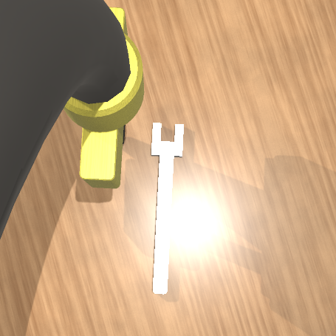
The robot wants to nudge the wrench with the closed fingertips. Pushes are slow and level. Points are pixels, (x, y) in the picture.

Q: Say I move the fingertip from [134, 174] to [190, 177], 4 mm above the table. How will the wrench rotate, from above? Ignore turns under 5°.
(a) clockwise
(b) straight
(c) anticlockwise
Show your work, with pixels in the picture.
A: In the picture, it goes mostly right.
The center of mass is at [164, 199].
The push's line passes above the center of mass.
Pushing right, above the center of mass, turns it clockwise.
Answer: a
